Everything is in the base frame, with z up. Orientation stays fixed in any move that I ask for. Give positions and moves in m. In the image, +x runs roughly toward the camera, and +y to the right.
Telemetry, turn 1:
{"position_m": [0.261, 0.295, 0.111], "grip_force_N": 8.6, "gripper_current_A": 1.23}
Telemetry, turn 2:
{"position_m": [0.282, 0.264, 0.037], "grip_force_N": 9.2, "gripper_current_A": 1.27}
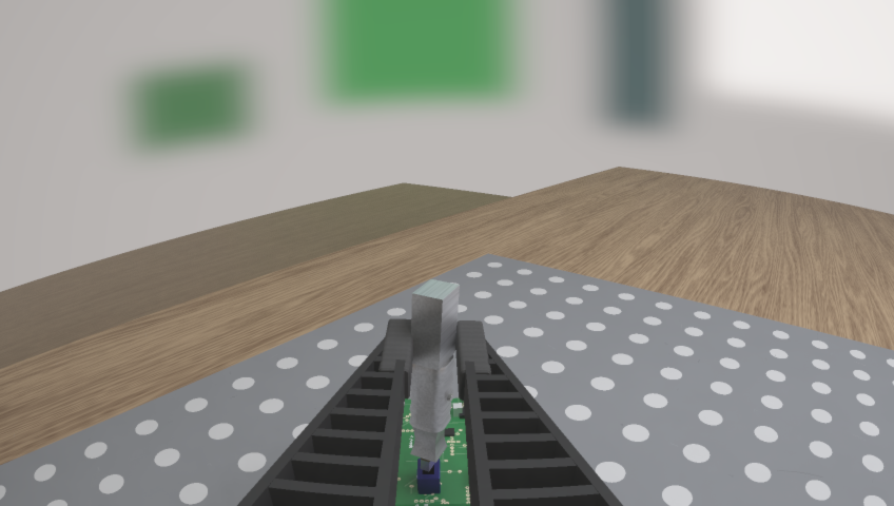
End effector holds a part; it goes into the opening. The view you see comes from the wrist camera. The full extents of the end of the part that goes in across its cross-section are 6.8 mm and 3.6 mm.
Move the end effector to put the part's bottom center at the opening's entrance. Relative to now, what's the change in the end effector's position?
[0.000, 0.000, -0.001]
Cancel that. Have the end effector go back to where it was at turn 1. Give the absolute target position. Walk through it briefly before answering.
Now at [0.282, 0.264, 0.037]
Move by [-0.021, 0.031, 0.074]
x: 0.282 - 0.021 = 0.261
y: 0.264 + 0.031 = 0.295
z: 0.037 + 0.074 = 0.111
Answer: [0.261, 0.295, 0.111]
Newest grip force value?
9.2 N
